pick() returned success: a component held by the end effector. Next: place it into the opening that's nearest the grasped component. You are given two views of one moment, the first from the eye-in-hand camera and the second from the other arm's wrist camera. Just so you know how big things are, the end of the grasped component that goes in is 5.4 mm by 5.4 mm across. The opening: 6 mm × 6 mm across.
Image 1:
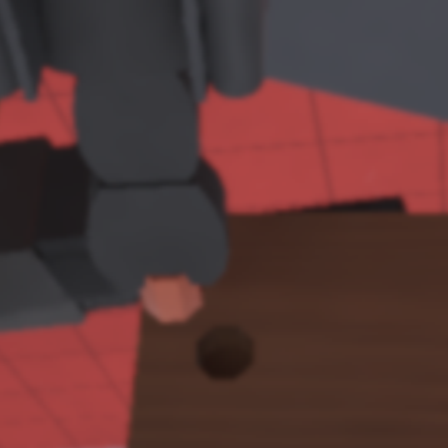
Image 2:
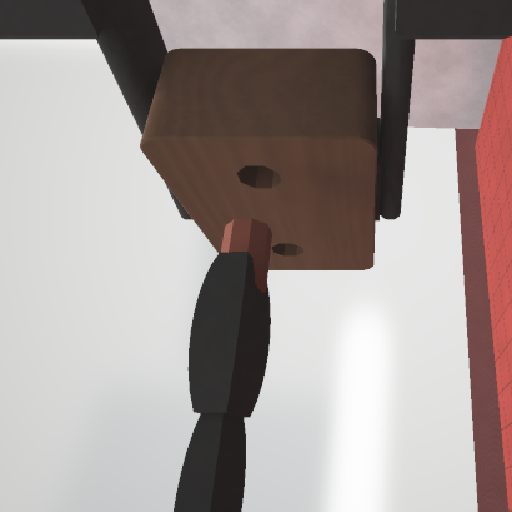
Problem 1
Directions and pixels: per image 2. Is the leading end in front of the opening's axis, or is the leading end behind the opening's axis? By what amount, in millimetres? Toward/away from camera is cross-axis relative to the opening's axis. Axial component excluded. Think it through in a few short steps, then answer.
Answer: Image 2: leading end at (249, 228), opening at (259, 177)
Image 1: leading end at (174, 296), opening at (225, 351)
Let g be the gap along the axis, d the offset away from image 2's camera, and s the offset to the right in image 2
s ≈ -0.4 mm
In image 2 it looks 6.4 mm out along the axis: 0.85 g + 0.52 d = 6.4
In image 1 it looks -4.1 mm across the axis (right is positive): 0.9 d + 0.44 s = -4.1
Solving: g = 10.2 mm, d = -4.4 mm
So: in front, 4.4 mm
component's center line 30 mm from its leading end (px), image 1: (136, 107)
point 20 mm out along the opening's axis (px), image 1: (210, 251)
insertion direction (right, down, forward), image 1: [-0.01, 0.63, 0.78]
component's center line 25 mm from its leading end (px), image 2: (218, 455)
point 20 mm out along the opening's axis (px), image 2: (241, 315)
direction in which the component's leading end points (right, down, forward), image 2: [0.00, -0.88, 0.47]
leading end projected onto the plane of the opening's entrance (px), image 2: (258, 160)
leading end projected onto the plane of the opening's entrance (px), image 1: (183, 344)
